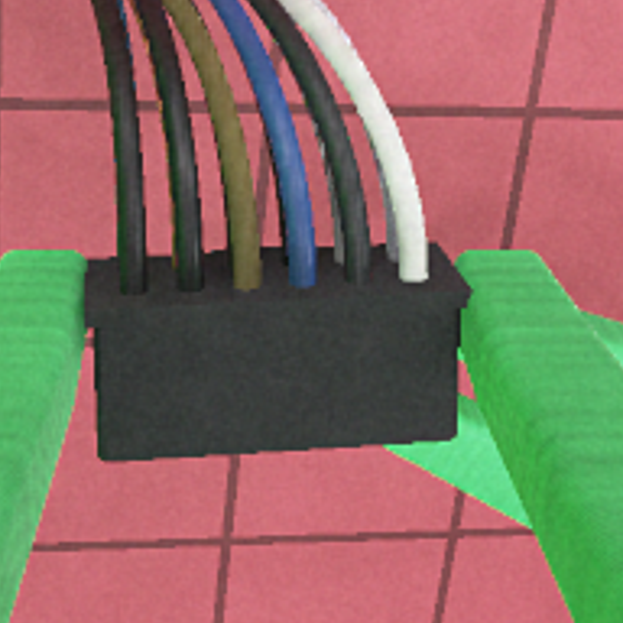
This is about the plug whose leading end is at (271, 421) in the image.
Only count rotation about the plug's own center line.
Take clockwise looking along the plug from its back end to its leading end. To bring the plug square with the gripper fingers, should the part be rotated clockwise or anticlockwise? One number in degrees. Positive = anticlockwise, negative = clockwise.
-6

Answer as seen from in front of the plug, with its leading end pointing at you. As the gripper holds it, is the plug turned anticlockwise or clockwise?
Clockwise

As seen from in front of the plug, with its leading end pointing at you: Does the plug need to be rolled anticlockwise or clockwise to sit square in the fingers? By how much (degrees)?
Anticlockwise, 6°

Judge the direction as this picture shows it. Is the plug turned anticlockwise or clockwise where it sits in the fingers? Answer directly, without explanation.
Anticlockwise
